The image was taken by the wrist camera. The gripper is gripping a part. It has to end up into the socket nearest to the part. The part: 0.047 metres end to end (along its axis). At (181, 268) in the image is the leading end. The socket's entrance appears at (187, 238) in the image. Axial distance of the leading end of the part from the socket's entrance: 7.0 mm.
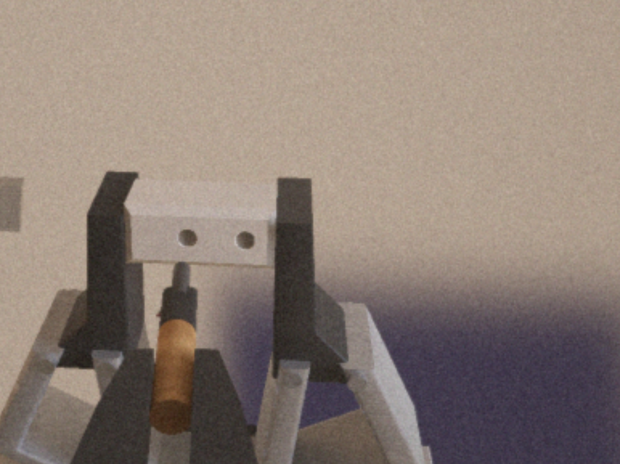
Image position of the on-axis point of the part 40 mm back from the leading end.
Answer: (173, 388)
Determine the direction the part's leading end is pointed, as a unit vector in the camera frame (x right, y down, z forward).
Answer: [0.00, -0.34, 0.94]
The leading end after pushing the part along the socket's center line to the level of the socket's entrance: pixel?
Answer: (185, 253)
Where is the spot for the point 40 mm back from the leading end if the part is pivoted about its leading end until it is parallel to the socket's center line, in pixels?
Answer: (152, 381)
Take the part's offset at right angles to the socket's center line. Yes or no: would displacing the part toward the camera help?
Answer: Yes
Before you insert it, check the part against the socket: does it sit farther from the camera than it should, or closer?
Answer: Farther
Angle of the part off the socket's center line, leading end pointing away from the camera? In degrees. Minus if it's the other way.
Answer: -1
